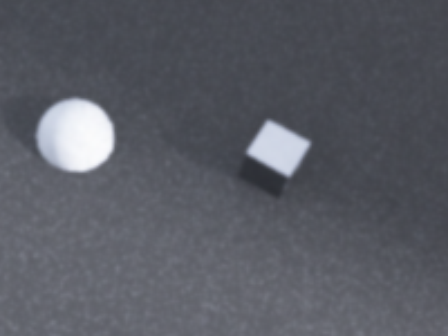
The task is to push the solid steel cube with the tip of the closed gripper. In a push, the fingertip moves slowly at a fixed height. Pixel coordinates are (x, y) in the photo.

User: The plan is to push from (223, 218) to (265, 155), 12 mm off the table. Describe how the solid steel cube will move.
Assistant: It slides, and turns clockwise by about 45° (seen from above).
